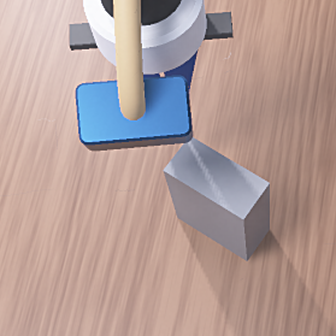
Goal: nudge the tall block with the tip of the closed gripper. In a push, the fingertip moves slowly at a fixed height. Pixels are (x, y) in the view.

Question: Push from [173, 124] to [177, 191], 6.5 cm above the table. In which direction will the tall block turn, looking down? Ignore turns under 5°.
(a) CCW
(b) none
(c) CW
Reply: a
